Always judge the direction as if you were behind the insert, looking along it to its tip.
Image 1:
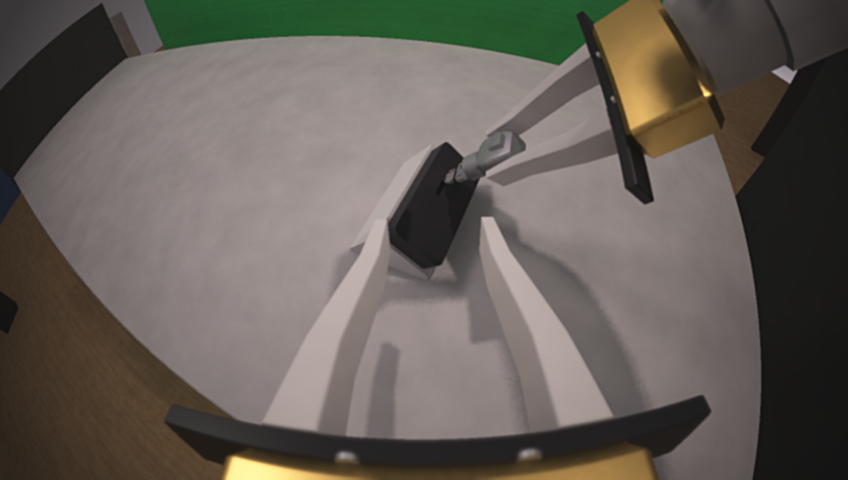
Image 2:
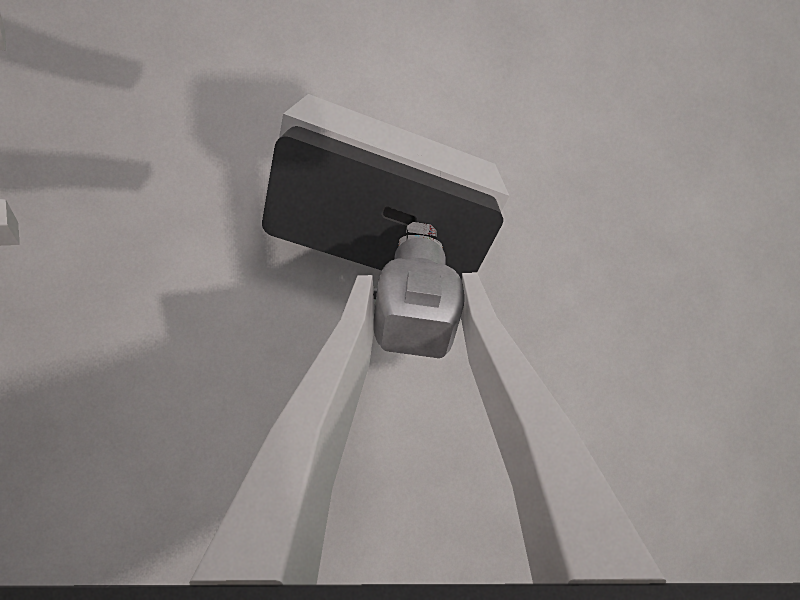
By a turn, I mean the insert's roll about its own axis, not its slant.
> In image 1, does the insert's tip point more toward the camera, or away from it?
away

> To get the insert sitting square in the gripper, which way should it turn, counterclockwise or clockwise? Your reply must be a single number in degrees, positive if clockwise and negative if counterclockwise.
-10

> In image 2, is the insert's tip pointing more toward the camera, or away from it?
away
